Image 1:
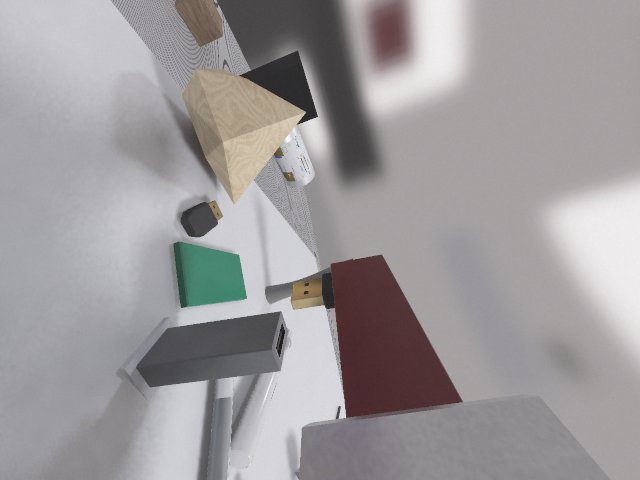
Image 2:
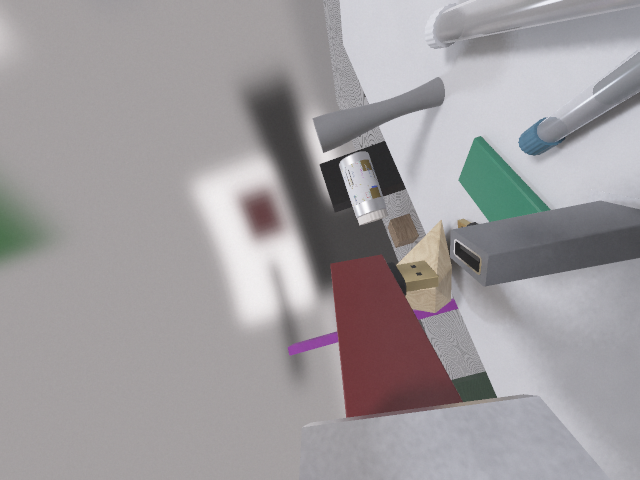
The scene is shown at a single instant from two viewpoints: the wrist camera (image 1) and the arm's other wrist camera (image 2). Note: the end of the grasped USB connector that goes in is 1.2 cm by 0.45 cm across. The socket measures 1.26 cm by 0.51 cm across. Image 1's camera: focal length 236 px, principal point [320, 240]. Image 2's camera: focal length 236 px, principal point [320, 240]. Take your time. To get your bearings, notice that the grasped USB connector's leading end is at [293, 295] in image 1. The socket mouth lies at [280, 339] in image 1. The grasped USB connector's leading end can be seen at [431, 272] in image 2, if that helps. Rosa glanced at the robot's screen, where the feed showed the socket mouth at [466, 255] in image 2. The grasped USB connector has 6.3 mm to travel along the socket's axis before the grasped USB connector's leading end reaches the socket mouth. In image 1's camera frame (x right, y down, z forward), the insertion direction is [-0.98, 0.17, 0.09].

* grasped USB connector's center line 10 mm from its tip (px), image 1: [318, 291]
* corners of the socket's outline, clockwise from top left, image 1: [281, 321], [285, 331], [279, 358], [275, 348]
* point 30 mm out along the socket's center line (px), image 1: [361, 328]
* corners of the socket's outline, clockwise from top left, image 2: [455, 240], [480, 258], [478, 273], [454, 253]
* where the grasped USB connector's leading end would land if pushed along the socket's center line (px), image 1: [277, 297]
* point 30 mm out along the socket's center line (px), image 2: [372, 273]
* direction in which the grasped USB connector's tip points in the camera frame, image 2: [0.98, -0.18, -0.06]
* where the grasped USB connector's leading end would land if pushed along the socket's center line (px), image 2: [448, 269]
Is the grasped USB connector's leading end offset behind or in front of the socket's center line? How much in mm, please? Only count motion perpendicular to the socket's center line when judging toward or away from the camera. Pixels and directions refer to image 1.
0 mm
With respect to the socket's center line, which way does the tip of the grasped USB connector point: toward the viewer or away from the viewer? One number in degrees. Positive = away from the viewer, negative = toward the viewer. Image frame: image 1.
-1
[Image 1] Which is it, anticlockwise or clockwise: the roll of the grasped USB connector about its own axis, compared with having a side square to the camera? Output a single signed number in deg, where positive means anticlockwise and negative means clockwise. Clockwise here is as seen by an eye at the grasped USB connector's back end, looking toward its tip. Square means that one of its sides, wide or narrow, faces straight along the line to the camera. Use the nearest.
36
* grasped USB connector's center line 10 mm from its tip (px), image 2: [404, 277]
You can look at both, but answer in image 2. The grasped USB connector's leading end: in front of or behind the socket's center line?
behind
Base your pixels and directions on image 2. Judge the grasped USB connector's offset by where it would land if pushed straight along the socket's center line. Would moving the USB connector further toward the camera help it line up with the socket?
Yes
